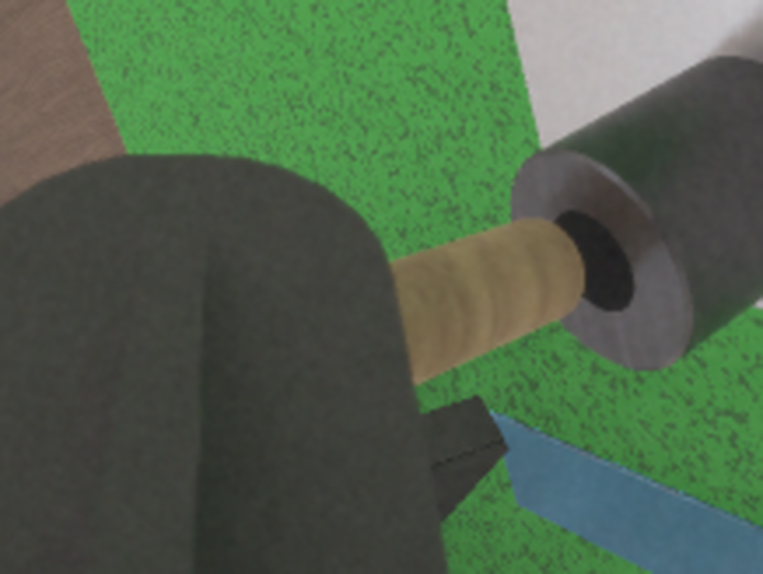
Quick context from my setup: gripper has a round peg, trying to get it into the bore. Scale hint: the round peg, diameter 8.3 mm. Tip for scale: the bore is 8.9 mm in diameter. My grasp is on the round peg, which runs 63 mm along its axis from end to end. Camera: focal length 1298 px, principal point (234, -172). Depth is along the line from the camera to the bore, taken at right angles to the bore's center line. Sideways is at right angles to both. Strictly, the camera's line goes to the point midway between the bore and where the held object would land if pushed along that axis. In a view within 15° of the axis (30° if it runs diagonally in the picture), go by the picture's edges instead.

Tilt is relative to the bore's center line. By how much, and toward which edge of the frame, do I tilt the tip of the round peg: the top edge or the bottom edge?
5° toward the top edge
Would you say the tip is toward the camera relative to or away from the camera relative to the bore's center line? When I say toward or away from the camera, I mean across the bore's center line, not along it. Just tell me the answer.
Away
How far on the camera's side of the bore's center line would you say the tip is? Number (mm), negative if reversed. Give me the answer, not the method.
-2.3
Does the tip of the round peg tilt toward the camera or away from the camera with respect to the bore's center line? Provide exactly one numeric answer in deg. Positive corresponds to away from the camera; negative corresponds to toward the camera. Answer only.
25
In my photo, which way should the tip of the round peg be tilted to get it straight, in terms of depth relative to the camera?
Toward the camera
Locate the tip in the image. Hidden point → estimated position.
(542, 267)
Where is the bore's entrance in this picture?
(591, 261)
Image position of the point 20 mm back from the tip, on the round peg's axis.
(413, 317)
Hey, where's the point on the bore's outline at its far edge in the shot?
(565, 277)
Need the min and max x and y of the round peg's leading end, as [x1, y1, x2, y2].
[504, 224, 580, 310]
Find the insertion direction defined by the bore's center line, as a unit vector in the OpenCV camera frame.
[0.82, -0.26, 0.51]
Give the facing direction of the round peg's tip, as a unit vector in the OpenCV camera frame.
[0.65, 0.07, 0.76]
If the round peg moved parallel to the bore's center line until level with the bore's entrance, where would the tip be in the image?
(566, 252)
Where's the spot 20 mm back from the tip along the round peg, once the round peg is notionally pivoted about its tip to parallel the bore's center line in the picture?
(360, 380)
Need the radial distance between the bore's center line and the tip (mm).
2.8 mm
